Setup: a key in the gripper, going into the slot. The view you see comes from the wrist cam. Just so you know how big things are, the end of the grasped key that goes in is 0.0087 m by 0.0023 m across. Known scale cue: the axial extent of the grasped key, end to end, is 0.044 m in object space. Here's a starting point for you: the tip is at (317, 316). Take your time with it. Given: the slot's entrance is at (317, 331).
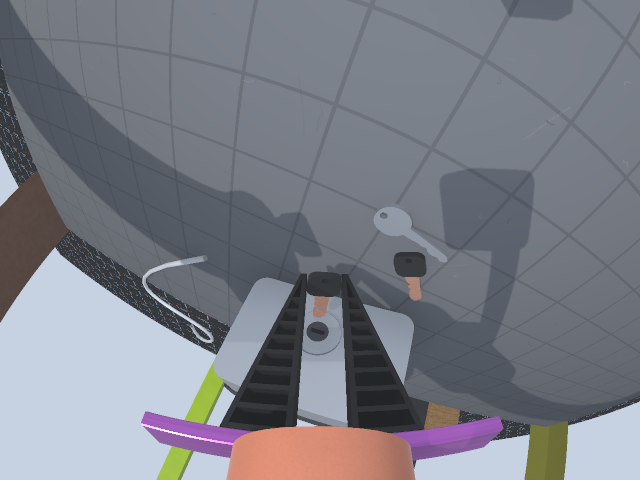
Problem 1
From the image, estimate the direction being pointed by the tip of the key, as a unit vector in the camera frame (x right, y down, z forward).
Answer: [-0.11, 0.70, 0.71]

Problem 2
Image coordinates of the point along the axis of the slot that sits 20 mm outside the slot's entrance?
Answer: (317, 317)

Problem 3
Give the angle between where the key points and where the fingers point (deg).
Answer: 75

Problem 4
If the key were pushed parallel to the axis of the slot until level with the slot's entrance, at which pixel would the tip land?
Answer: (317, 323)

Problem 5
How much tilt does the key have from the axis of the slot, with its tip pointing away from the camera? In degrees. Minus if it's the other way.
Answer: -2

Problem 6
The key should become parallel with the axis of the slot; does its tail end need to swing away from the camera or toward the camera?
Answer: Toward

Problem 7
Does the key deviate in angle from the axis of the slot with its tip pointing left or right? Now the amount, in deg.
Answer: 6° left

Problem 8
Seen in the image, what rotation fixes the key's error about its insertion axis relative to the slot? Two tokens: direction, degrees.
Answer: clockwise 17

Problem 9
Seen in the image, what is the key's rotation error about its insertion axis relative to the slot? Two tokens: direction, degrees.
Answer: anticlockwise 17

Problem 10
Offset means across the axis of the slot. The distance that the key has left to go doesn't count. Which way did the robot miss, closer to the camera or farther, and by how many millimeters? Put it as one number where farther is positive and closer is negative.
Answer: +6.1 mm

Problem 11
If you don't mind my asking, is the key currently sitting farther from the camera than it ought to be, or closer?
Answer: farther
